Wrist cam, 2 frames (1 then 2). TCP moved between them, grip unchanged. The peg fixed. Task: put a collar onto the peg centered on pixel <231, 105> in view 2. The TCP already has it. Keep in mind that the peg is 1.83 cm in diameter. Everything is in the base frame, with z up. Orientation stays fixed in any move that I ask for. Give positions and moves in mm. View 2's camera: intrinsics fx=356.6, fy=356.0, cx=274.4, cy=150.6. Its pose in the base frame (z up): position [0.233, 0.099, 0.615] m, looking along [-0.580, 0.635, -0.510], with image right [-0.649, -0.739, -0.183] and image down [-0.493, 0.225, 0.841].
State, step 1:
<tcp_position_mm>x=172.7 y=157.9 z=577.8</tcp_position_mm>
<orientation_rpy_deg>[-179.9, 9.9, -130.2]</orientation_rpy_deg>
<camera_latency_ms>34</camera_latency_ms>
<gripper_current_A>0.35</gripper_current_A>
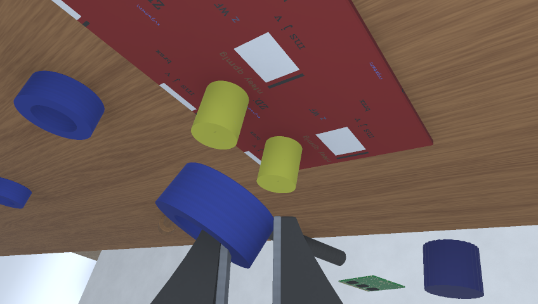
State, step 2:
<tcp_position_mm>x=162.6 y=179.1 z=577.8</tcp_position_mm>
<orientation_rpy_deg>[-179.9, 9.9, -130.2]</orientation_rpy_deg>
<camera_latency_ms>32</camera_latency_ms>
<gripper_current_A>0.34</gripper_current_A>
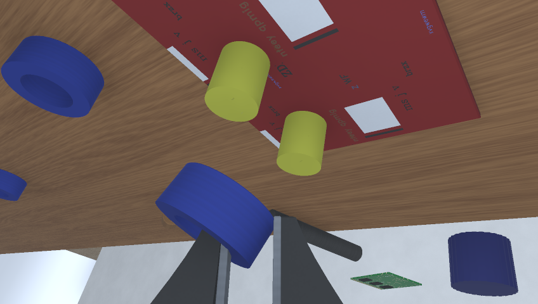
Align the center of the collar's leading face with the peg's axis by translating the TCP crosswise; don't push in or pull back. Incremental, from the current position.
x=12.6 y=-4.3 z=0.0
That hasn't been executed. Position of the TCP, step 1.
x=172.7 y=157.9 z=577.8
